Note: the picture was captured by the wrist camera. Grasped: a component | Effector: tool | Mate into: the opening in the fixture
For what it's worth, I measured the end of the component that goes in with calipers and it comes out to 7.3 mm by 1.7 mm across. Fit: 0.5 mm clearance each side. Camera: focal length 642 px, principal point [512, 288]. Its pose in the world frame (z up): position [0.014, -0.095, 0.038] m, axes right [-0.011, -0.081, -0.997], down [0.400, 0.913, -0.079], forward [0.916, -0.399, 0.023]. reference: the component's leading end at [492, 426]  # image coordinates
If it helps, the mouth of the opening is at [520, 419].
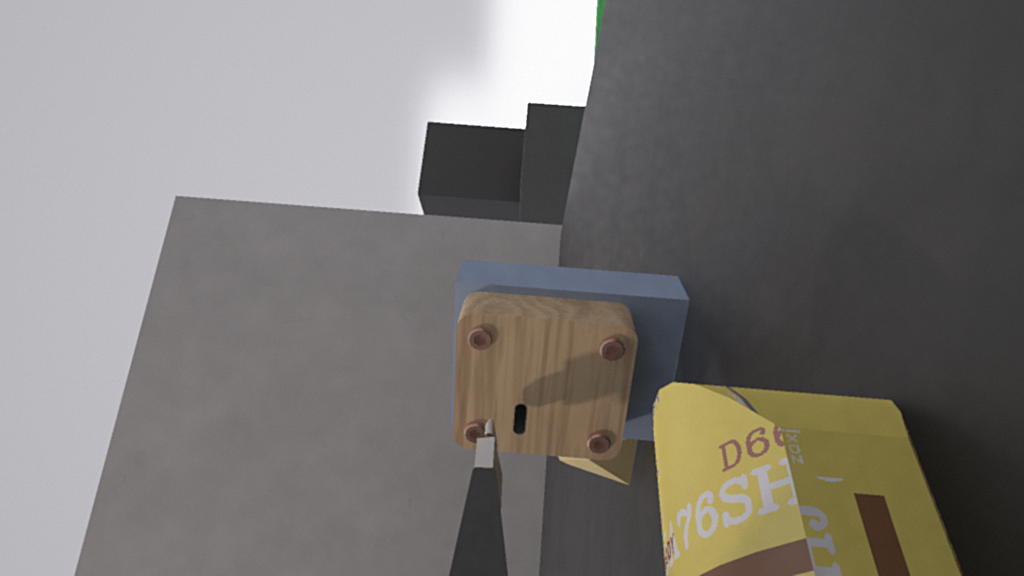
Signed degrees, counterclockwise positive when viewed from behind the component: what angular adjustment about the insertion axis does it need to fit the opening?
-12
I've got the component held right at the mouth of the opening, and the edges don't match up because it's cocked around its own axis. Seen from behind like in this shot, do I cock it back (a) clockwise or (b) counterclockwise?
a
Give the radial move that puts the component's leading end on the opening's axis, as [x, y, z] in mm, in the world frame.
[1.7, 1.6, -6.2]
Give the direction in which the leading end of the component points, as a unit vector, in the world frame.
[0.61, -0.79, 0.04]
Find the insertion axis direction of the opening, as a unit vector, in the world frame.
[0.69, -0.73, 0.00]
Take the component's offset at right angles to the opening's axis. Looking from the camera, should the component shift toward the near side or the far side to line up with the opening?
Far side
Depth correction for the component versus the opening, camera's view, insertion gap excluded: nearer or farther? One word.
farther
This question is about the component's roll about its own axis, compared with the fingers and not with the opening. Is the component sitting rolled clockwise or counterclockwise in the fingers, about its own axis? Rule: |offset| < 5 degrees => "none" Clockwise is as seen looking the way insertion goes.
counterclockwise
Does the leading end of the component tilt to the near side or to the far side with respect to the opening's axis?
near side
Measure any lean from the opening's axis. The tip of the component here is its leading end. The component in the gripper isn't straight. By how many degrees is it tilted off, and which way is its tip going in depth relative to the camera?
6°, tip toward the camera
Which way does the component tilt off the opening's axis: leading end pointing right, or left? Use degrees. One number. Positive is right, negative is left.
-2
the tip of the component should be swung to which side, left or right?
right
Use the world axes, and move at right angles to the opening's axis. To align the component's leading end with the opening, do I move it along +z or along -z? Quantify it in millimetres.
6.2 mm -z
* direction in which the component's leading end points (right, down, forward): [0.02, -0.48, 0.87]
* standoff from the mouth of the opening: 6.9 mm
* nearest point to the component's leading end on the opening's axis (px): [519, 437]
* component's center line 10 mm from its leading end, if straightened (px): [488, 454]
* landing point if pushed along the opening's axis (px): [494, 408]
